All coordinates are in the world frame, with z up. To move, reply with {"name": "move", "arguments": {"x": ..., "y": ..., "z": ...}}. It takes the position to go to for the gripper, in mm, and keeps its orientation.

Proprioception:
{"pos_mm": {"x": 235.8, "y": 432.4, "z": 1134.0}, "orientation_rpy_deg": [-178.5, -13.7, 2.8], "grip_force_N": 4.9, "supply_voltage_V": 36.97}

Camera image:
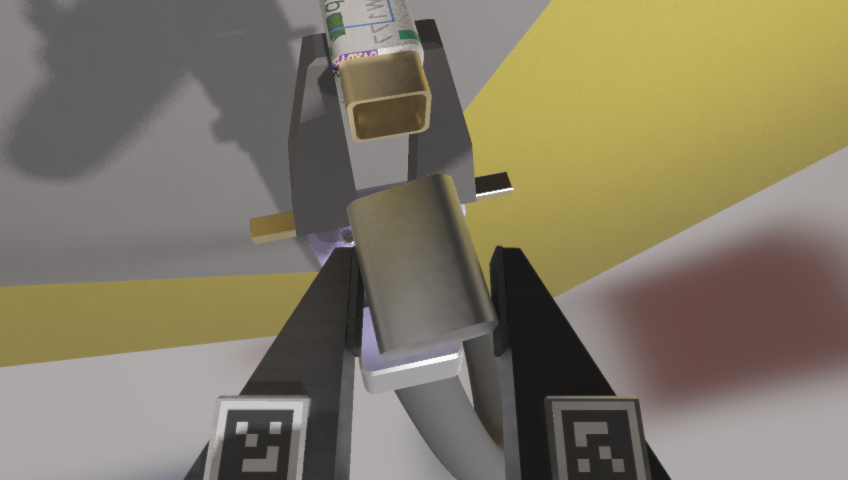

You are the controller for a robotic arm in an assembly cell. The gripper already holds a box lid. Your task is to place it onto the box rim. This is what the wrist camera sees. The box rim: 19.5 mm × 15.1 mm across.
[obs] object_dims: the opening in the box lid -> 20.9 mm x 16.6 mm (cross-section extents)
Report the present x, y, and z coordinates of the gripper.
{"x": 235.8, "y": 432.4, "z": 1134.0}
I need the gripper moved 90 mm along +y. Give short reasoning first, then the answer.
Now at {"x": 235.8, "y": 432.4, "z": 1134.0}
Move by {"x": 0.0, "y": 90.0, "z": 0.0}
x: 235.8 + 0.0 = 235.8
y: 432.4 + 90.0 = 522.4
z: 1134.0 + 0.0 = 1134.0
So: {"name": "move", "arguments": {"x": 235.8, "y": 522.4, "z": 1134.0}}
